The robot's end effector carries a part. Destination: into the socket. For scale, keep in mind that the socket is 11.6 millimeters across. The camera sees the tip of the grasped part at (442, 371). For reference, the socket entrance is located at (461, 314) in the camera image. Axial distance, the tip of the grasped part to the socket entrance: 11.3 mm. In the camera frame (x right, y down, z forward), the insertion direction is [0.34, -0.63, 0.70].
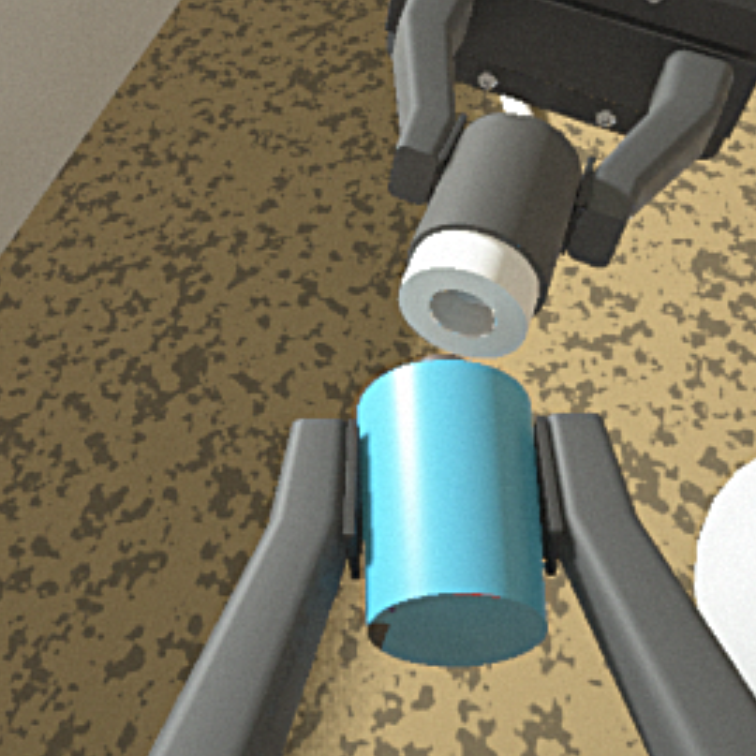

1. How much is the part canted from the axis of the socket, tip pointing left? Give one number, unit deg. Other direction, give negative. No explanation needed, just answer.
19.1
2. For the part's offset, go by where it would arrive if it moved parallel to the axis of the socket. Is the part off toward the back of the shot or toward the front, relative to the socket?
Toward the back
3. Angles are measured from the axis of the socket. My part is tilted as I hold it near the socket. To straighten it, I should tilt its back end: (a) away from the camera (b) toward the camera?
a
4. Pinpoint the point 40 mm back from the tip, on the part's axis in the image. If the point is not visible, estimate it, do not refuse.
(456, 626)
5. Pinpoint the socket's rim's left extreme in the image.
(430, 302)
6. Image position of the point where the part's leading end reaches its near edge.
(448, 353)
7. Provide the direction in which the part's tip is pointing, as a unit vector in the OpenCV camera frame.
[0.01, -0.65, 0.76]
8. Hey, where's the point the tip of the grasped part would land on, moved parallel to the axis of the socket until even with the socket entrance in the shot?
(461, 320)
